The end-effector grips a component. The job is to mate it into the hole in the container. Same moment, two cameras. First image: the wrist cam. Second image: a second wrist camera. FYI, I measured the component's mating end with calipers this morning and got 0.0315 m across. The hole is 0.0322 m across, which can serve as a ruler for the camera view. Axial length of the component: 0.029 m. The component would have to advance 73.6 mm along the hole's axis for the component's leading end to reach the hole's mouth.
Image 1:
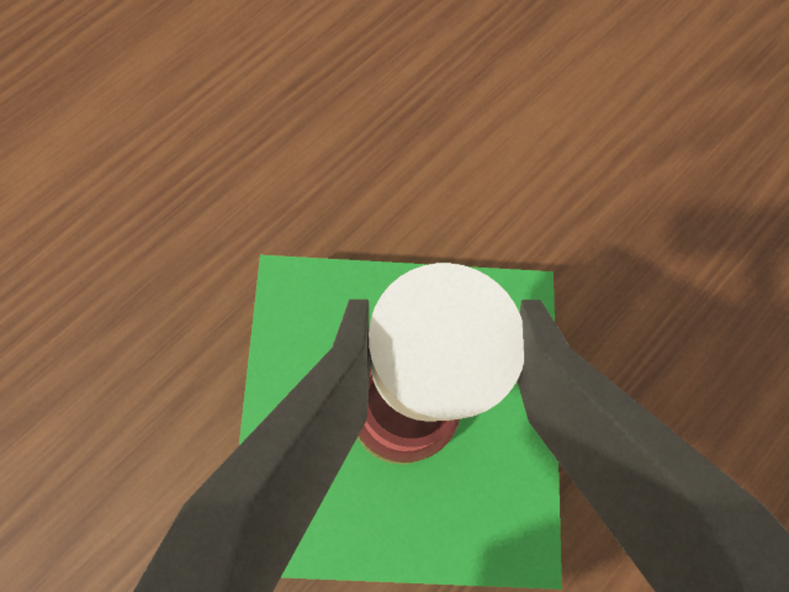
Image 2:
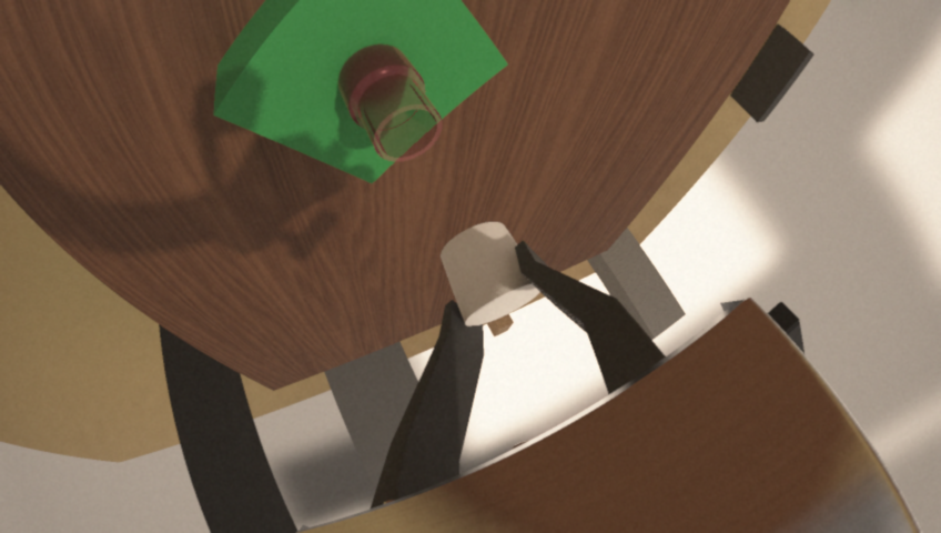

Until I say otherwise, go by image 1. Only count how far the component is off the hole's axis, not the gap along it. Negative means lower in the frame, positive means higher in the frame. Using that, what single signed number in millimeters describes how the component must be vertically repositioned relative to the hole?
+2 mm
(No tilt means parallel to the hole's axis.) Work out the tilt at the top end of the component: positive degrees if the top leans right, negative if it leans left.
+3°
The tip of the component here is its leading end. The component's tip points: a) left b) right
a
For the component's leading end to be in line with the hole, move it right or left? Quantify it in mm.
Right, 1 mm
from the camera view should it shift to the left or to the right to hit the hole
to the right
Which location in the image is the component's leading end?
(427, 362)
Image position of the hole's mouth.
(411, 393)
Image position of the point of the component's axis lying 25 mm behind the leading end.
(444, 342)
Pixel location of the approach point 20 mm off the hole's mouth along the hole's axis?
(415, 385)
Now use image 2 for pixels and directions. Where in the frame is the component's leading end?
(473, 243)
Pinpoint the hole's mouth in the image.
(408, 134)
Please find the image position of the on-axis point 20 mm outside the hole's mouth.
(423, 159)
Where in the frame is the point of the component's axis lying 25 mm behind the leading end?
(500, 296)
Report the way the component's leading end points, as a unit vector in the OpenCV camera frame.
[-0.41, -0.84, 0.35]
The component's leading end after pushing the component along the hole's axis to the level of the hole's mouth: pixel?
(407, 131)
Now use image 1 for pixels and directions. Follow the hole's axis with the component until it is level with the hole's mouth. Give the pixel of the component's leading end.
(408, 399)
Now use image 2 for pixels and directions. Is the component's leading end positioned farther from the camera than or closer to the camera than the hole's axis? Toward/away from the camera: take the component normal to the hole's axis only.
Closer
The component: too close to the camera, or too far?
Too close
